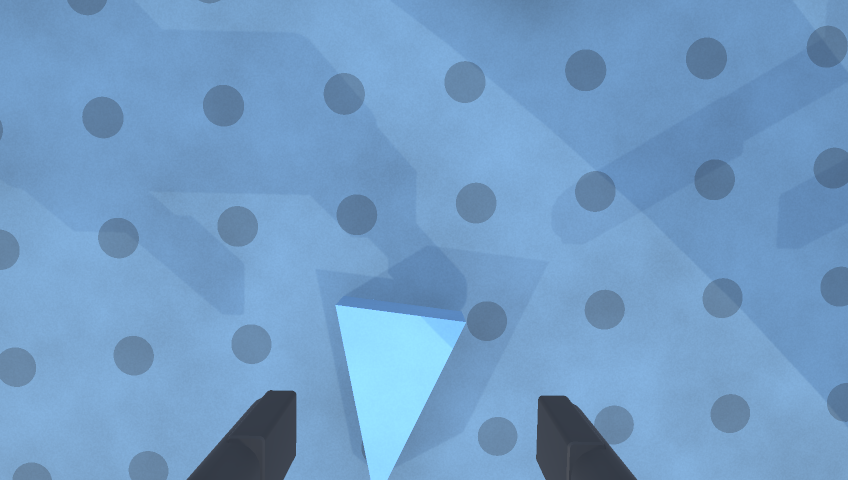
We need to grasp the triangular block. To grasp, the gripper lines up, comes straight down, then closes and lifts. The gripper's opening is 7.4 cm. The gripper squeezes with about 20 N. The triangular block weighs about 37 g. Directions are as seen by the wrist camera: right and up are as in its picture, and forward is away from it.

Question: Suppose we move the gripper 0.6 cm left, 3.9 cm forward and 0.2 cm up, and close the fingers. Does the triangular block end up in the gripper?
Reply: No

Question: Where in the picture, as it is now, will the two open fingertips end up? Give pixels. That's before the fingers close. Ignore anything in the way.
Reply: [305, 382] and [499, 386]
